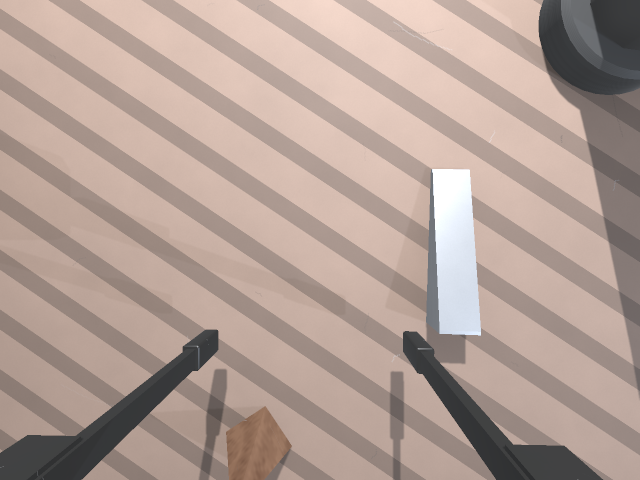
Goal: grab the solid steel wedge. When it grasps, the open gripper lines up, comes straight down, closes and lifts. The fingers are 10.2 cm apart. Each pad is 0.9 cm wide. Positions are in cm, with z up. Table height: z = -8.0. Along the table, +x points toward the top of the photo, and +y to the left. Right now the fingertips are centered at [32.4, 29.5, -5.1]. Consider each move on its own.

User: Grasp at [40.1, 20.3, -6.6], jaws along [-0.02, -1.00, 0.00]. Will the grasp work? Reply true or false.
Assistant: false

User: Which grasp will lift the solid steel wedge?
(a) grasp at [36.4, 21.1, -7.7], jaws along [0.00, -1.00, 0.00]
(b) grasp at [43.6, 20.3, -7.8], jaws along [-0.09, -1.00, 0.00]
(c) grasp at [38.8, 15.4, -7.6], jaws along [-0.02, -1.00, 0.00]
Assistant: (a)

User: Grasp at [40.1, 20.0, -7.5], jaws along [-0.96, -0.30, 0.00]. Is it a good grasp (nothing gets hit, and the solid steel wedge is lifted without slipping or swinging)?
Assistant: No.

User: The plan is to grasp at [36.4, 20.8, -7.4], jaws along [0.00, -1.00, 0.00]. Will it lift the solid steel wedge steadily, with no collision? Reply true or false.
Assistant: true

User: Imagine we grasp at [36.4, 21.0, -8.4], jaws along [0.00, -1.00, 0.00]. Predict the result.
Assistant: A finger hits the table on the way in.

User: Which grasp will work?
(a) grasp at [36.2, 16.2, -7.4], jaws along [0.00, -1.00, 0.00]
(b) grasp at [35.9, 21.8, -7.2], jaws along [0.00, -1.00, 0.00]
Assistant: (b)

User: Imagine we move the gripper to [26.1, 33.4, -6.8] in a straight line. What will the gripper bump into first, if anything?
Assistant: Nothing

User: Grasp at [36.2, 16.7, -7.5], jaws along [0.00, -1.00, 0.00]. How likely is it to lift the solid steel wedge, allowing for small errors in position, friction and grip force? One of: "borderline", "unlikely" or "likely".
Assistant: borderline

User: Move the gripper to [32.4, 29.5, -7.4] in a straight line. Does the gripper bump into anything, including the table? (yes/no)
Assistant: no
